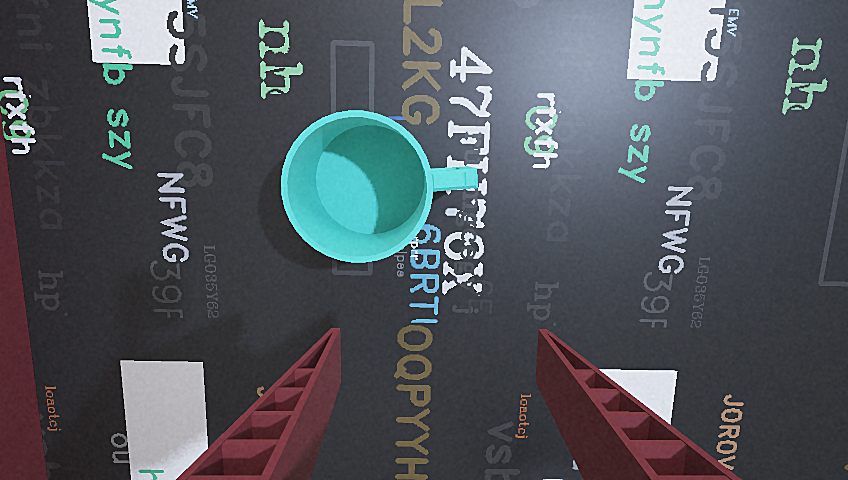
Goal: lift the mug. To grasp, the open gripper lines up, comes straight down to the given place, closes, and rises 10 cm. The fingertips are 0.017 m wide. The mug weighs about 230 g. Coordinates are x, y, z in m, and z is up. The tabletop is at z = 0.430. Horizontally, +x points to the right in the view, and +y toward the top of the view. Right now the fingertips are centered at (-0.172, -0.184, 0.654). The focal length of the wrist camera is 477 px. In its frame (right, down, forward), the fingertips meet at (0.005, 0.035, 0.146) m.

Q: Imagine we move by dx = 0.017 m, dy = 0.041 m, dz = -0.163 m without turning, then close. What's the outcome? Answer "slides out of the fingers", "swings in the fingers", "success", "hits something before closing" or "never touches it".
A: success

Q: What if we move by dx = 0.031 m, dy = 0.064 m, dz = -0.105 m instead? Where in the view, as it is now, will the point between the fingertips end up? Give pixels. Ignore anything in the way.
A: (492, 146)

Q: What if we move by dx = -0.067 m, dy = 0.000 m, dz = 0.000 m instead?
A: (219, 356)

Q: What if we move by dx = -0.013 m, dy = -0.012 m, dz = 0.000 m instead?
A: (398, 391)

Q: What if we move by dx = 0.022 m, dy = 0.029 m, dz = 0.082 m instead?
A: (646, 408)

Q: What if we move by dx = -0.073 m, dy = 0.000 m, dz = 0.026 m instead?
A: (151, 400)

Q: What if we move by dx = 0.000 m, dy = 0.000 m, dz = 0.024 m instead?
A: (443, 394)

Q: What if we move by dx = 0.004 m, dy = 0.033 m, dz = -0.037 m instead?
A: (446, 230)
